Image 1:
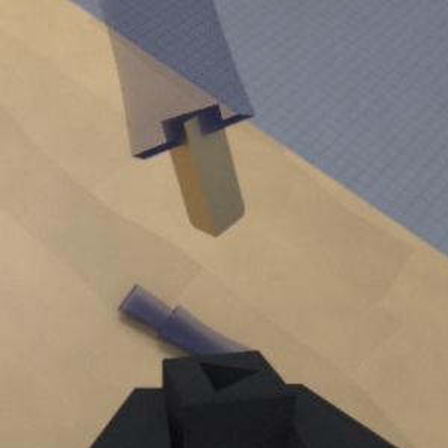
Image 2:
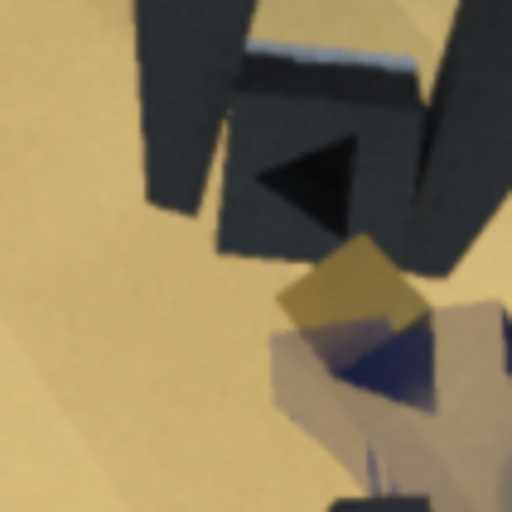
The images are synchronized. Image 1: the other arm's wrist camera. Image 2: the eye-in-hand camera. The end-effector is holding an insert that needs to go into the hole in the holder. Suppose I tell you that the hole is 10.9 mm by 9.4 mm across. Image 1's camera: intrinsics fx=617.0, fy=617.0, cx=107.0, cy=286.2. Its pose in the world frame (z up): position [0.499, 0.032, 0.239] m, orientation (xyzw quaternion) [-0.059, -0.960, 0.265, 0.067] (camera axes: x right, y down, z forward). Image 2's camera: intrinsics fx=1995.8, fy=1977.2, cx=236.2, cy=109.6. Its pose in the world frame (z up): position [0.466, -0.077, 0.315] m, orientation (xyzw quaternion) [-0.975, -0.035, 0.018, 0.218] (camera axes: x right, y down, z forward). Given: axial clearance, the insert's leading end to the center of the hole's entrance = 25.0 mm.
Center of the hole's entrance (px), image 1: (224, 374)
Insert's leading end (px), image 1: (217, 227)
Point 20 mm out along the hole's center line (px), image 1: (227, 259)
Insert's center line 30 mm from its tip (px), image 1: (162, 26)
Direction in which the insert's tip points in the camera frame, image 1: [0.31, 0.88, 0.36]
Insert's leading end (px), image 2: (332, 285)
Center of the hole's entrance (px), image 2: (318, 184)
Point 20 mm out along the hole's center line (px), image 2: (316, 253)
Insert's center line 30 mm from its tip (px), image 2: (460, 439)
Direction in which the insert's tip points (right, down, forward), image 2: [-0.24, -0.26, 0.94]
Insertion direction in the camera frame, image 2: [0.04, -0.25, 0.97]
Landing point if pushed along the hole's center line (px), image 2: (332, 194)
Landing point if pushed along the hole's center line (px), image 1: (214, 372)

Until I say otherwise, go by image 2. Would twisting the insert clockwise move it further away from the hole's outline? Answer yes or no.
No

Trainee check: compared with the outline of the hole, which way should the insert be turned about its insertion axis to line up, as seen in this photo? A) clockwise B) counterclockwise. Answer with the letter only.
A

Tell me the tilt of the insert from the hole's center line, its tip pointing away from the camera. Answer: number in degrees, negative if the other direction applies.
-1

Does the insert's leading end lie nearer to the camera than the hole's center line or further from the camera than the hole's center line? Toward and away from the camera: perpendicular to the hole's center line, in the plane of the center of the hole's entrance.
Further

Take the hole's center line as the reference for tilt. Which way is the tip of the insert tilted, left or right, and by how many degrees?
Left, 16 degrees

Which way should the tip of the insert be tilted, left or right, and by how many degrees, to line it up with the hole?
Right, 16 degrees
